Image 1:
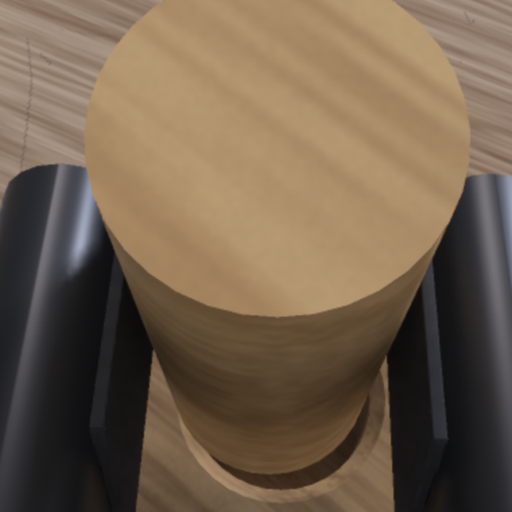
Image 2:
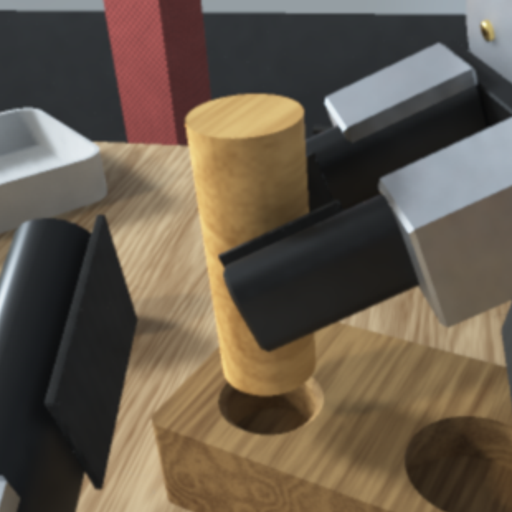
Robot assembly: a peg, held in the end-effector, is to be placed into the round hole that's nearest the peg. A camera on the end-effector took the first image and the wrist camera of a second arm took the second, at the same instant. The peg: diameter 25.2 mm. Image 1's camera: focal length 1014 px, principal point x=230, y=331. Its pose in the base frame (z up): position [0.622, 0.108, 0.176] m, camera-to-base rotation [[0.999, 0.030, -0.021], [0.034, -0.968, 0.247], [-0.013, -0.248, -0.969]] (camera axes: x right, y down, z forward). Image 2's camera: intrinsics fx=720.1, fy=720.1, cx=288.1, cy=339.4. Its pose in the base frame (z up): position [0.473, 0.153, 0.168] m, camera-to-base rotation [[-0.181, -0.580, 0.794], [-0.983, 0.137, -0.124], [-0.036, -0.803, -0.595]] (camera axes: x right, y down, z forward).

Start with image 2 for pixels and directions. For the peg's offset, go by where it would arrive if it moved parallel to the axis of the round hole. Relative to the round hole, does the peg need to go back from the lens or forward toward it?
Back from the lens, 2.0 mm.
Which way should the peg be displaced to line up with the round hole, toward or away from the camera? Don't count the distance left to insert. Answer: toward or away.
away
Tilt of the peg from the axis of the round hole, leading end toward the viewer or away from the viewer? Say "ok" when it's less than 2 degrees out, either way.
ok
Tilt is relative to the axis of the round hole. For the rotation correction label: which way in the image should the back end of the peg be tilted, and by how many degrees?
Right, 2°
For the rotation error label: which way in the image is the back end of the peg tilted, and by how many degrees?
Left, 2°
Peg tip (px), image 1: x=268, y=377
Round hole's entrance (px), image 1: x=280, y=397
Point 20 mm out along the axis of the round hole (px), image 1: x=286, y=368
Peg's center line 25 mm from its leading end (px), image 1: x=270, y=323
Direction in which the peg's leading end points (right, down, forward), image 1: [0.03, 0.28, 0.96]
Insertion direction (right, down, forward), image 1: [0.01, 0.25, 0.97]
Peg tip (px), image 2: x=269, y=364
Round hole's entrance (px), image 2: x=270, y=398
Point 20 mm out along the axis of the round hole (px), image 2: x=267, y=342
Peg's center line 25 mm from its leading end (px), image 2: x=261, y=287
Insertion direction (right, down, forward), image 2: [0.04, 0.80, 0.60]
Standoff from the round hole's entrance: 14.0 mm
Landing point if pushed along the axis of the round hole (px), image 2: x=272, y=402
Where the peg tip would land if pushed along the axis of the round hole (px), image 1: x=266, y=397
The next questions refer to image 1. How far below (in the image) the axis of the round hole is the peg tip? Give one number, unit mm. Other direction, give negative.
0.0
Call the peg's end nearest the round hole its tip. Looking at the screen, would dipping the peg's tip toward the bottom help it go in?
No
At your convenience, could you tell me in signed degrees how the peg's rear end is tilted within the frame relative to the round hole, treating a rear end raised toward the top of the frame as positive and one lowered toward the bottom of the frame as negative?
+2°
